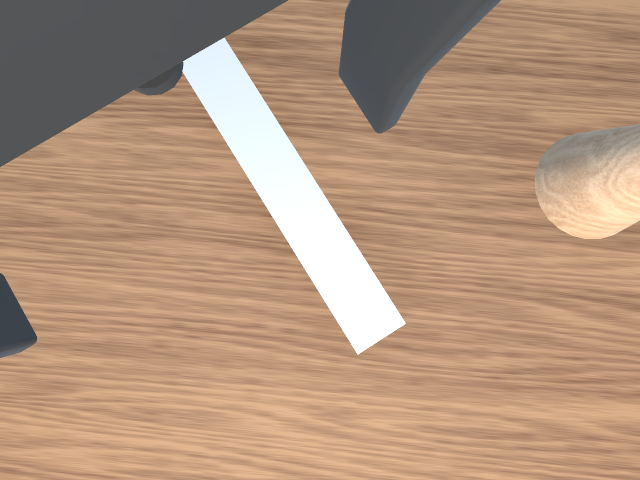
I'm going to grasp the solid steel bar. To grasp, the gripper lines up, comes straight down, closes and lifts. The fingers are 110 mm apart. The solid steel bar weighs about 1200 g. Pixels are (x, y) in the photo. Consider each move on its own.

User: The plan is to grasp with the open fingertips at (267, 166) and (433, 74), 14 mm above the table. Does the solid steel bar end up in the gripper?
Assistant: No

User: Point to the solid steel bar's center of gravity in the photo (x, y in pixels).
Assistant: (286, 188)

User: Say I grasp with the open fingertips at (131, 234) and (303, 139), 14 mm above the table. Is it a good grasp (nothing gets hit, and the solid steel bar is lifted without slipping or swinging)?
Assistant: No.

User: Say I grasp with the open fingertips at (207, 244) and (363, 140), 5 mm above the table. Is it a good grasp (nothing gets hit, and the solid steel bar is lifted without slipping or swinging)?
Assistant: Yes

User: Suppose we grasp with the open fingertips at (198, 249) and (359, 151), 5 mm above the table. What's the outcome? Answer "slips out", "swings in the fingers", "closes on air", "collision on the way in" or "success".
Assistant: success

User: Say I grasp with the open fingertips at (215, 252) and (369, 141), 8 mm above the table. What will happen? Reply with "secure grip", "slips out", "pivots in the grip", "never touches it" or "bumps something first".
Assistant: secure grip

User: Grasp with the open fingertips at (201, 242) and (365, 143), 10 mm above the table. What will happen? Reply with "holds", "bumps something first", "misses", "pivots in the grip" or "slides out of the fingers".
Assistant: holds
